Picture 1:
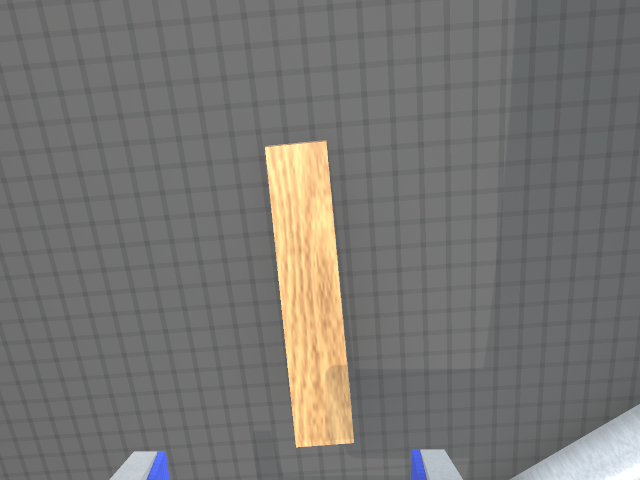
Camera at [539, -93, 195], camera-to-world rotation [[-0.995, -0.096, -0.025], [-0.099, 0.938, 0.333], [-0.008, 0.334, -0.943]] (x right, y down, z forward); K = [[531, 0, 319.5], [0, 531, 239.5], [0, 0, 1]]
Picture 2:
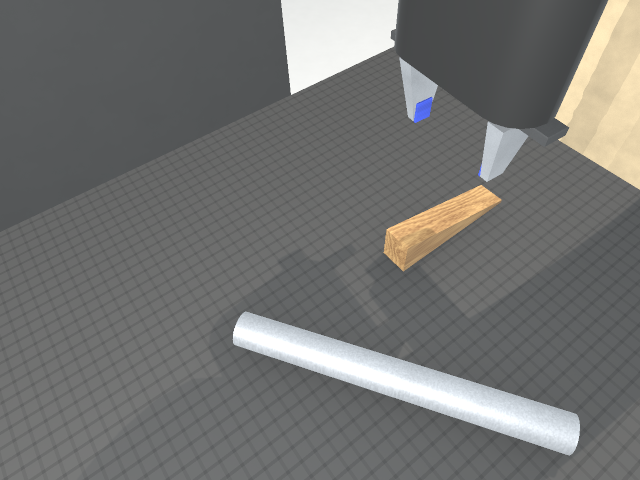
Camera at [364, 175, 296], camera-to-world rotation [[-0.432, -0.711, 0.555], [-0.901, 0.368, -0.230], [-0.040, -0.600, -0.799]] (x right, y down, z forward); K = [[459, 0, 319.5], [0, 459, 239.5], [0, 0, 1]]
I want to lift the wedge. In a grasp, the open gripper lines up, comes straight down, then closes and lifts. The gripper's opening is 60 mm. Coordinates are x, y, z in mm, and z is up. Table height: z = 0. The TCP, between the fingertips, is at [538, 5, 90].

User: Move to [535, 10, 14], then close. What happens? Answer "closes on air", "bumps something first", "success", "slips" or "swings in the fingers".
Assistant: success

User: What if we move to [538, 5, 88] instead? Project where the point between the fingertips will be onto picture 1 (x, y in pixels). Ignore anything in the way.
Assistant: [290, 462]

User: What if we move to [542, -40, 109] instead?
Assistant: [279, 350]

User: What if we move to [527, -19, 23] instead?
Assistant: [336, 275]
